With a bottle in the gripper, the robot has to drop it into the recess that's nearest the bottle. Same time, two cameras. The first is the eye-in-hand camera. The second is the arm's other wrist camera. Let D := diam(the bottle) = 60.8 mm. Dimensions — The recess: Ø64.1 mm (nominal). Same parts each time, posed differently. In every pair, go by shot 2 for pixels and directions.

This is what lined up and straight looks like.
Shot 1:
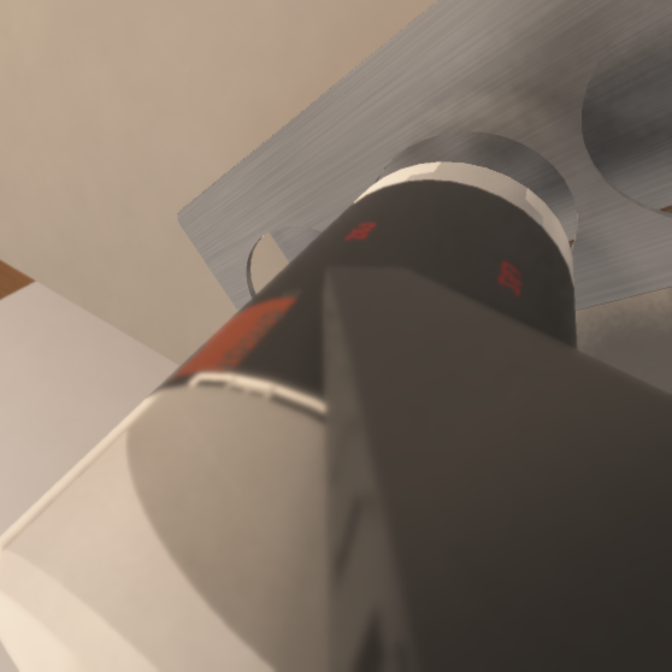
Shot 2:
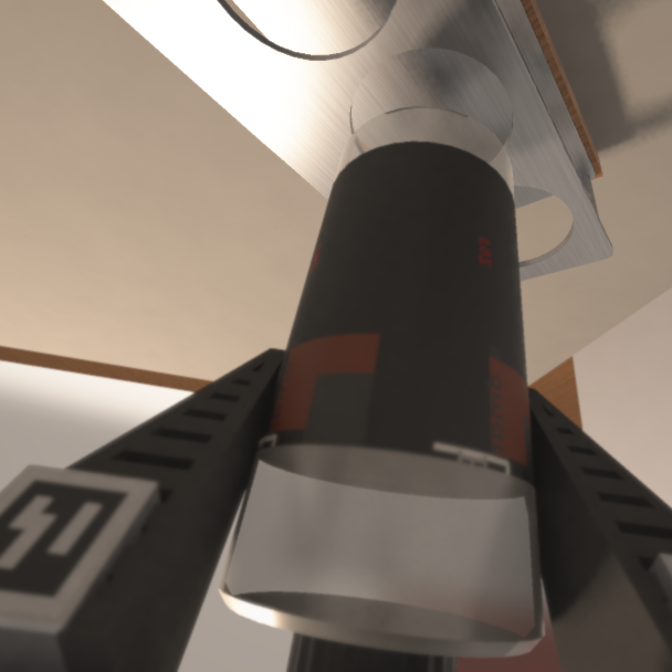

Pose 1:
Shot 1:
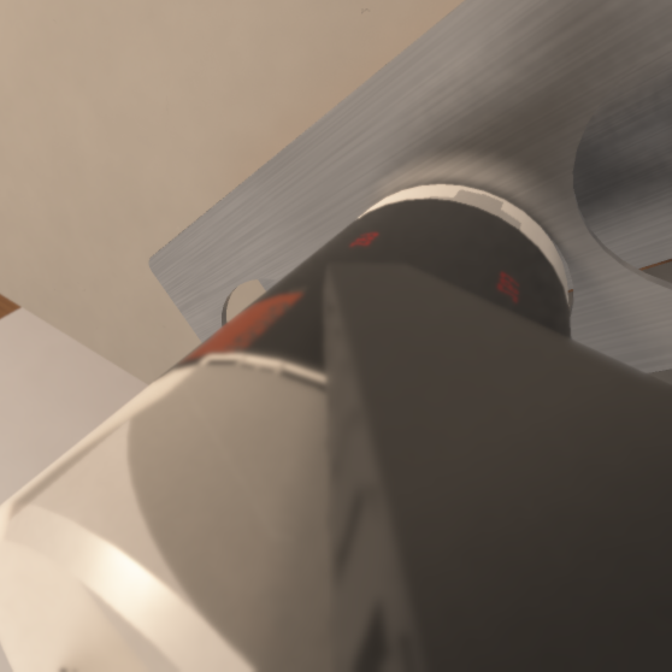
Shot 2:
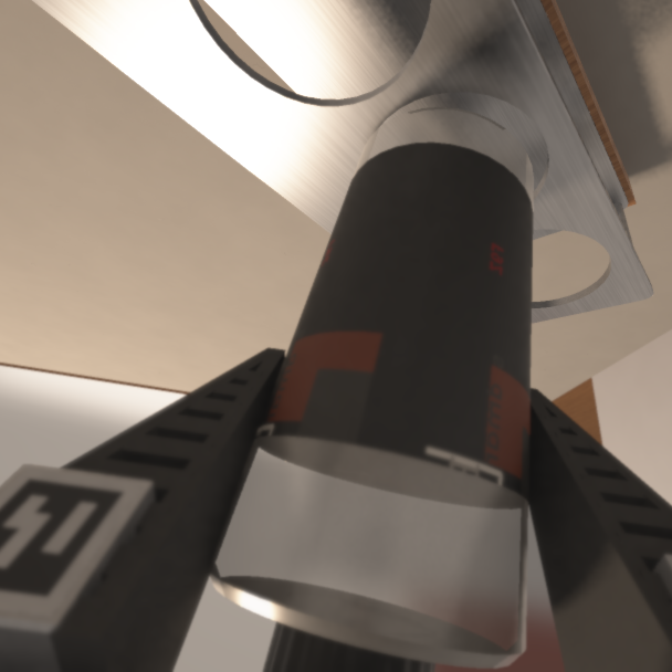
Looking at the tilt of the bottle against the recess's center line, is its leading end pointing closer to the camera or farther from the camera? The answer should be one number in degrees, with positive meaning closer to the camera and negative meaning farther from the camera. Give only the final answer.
0

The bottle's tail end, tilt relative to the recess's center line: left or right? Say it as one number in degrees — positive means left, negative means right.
+5
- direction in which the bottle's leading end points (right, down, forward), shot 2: [0.20, -0.81, 0.54]

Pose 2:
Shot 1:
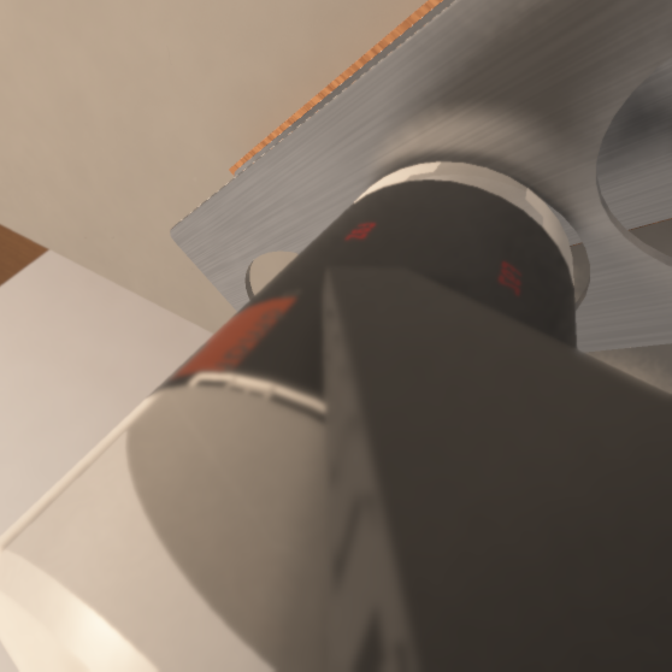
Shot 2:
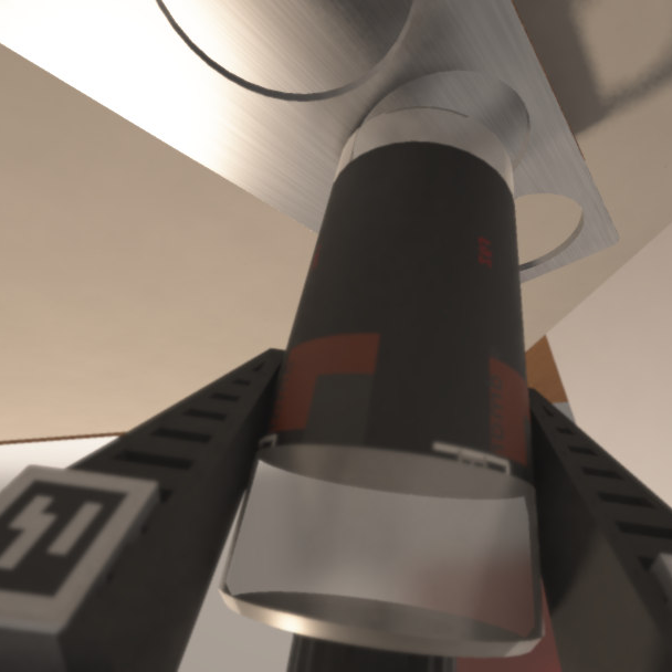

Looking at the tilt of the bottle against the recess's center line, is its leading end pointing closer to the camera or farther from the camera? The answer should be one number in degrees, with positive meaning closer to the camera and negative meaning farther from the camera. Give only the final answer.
-5

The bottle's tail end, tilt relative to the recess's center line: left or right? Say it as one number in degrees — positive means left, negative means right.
+12
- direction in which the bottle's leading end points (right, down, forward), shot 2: [0.11, -0.82, 0.56]

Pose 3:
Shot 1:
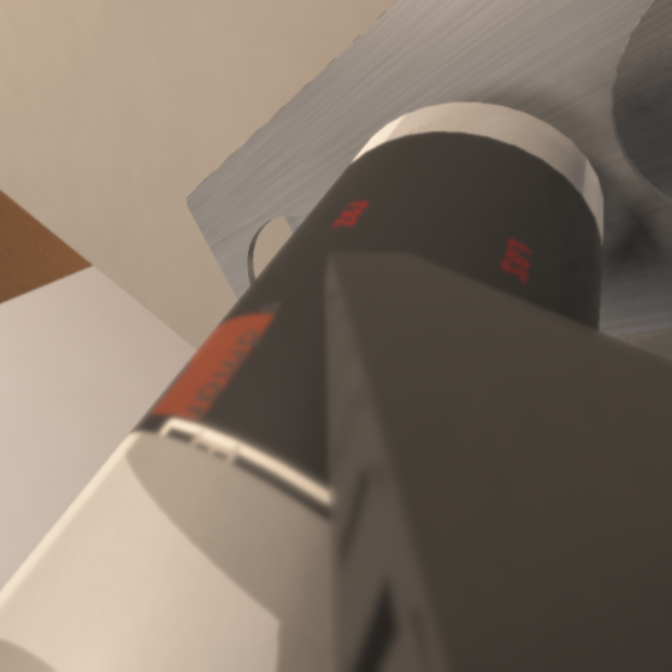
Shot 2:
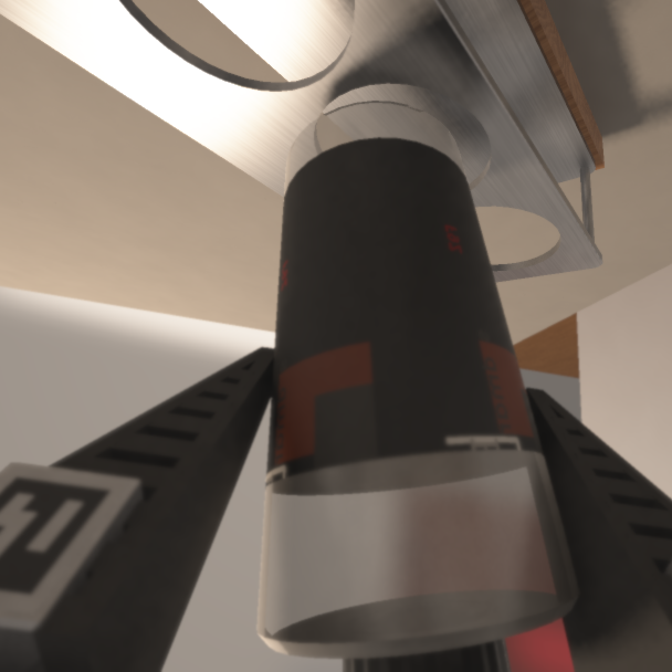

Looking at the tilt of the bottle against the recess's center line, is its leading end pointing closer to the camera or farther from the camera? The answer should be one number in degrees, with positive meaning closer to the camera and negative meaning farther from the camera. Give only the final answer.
-11

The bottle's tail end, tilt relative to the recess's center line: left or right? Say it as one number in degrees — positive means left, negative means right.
-12
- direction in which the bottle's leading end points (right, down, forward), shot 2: [-0.10, -0.84, 0.54]
